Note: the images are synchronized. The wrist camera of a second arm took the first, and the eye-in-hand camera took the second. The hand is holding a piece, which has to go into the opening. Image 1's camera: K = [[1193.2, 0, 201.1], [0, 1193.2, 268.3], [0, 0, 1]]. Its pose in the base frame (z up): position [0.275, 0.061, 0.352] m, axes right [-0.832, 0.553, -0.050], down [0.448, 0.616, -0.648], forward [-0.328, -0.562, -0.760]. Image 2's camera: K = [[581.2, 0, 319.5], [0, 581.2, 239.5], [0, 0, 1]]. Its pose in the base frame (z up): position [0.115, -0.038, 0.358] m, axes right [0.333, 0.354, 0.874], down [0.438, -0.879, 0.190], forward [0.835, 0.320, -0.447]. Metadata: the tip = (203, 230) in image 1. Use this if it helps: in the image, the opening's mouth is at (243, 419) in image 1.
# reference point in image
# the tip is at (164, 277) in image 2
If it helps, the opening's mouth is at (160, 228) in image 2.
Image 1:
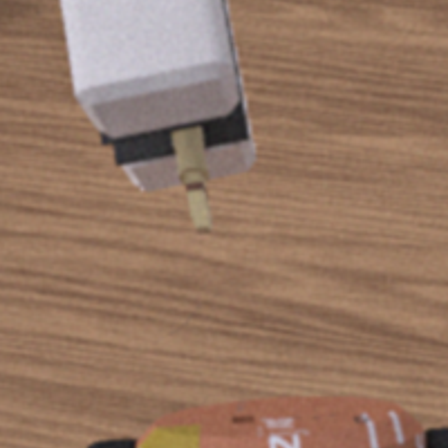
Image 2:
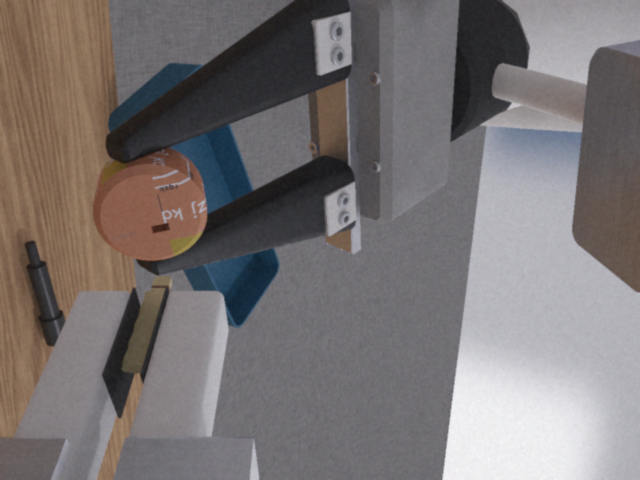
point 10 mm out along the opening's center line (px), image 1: (237, 326)
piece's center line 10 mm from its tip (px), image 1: (188, 142)
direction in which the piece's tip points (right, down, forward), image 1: [0.16, 0.96, -0.22]
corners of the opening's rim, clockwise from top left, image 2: (150, 226), (168, 222), (170, 230), (152, 233)
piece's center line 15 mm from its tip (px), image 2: (151, 320)
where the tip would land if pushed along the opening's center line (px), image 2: (163, 236)
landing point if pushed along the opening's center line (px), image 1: (216, 421)

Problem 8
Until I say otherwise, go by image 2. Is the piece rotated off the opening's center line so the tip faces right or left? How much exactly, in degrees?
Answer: 12 degrees right

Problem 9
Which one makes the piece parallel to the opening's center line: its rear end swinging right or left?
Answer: right

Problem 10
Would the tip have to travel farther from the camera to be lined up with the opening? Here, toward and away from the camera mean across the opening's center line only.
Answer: no

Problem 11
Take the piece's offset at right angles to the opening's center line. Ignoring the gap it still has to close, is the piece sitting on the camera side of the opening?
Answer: No

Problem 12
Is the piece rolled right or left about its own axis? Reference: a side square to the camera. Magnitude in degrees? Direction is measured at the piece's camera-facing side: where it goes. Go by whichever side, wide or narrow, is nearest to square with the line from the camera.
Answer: 21 degrees left

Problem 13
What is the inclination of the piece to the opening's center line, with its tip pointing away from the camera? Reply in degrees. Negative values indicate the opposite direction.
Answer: -9

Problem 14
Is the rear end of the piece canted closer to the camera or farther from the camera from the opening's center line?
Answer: farther

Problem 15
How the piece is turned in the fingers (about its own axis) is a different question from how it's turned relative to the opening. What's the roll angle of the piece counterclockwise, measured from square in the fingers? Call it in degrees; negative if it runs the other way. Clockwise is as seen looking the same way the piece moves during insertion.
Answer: 0

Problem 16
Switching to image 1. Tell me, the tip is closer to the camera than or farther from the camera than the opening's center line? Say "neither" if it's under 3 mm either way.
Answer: neither
